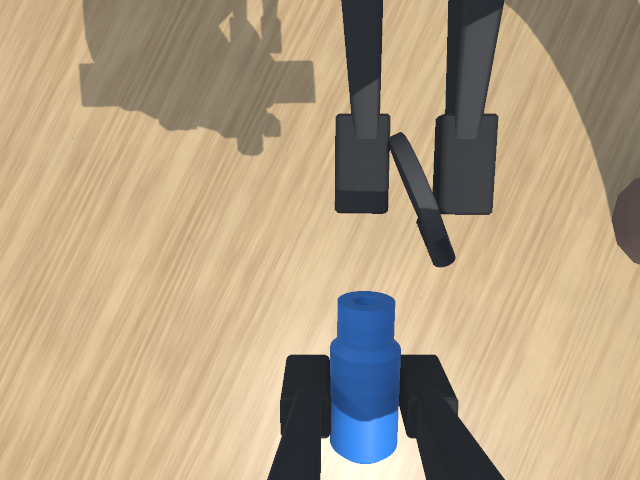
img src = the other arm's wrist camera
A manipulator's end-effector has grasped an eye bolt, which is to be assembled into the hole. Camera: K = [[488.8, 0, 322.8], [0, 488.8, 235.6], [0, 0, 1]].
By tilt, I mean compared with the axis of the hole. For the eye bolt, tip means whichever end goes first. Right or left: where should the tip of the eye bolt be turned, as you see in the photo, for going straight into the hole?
left

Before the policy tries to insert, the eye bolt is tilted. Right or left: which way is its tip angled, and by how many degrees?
Right, 21 degrees

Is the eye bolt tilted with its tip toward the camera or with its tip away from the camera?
It's tilted 20° with its tip away from the camera.

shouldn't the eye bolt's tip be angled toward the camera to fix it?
yes

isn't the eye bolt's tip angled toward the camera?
no

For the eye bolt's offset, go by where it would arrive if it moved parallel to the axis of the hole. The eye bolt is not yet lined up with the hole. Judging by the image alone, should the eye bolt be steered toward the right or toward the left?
Toward the left

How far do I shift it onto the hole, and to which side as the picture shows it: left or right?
15.7 mm to the left

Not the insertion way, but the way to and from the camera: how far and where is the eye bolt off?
2.9 mm too far from the camera
